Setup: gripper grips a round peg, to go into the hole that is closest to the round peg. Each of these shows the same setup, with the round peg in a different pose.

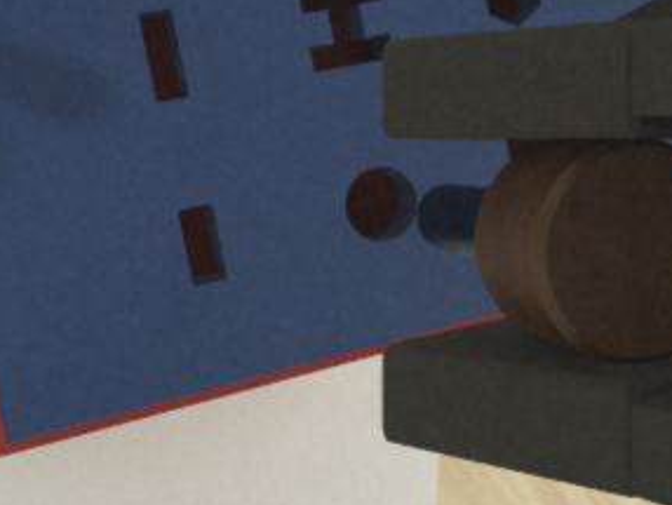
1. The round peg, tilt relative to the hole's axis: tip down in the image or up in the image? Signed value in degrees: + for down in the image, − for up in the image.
0
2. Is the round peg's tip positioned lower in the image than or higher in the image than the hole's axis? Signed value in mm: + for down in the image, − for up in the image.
0.1
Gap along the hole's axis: 18.0 mm

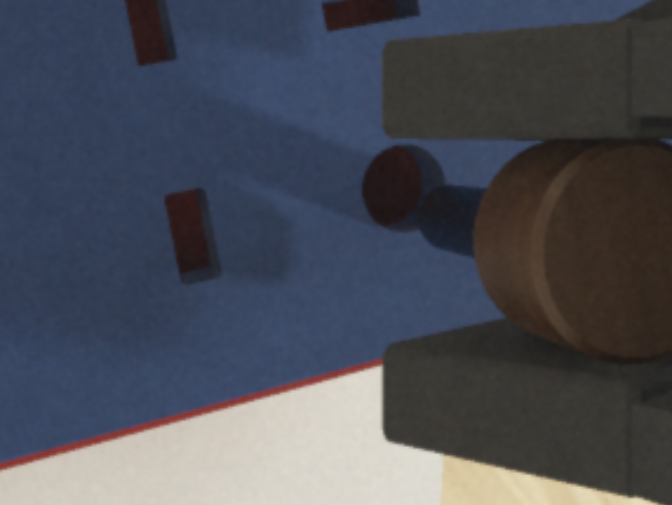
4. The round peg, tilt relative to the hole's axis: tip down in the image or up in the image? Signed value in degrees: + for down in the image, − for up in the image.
2
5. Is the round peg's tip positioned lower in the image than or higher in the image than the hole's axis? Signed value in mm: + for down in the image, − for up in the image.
1.5
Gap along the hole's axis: 3.0 mm

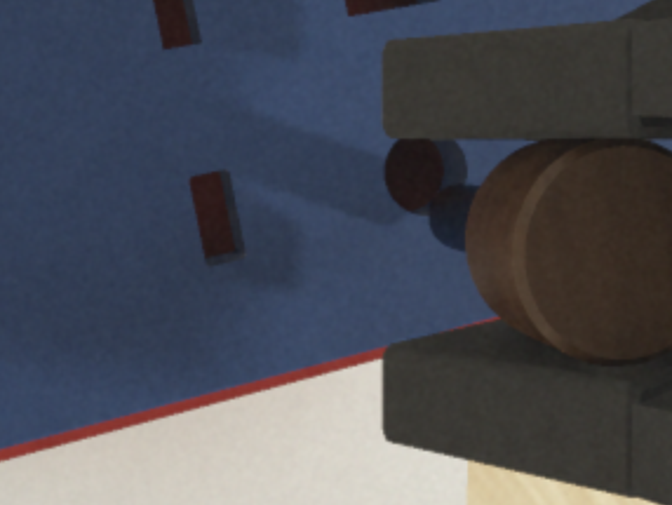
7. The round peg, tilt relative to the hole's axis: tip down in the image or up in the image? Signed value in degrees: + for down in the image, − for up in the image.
-1
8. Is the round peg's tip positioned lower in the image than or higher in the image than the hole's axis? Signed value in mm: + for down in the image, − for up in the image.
3.2
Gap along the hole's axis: 3.3 mm

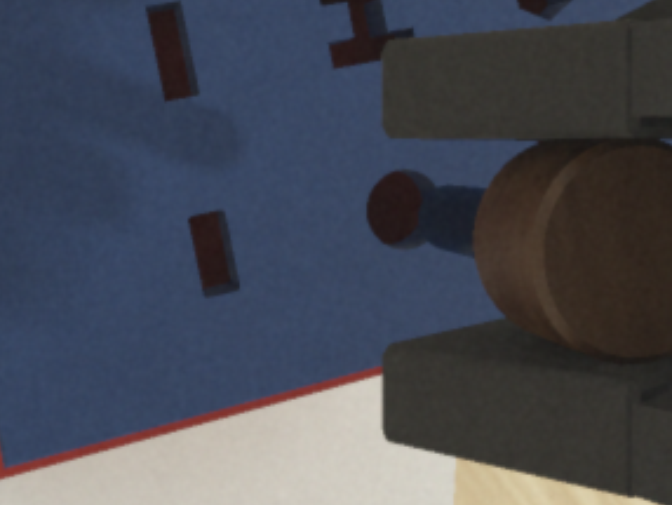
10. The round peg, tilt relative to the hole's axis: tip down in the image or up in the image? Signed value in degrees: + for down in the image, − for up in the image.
0
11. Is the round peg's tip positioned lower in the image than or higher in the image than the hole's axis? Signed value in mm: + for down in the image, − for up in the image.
0.0
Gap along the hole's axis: 11.3 mm
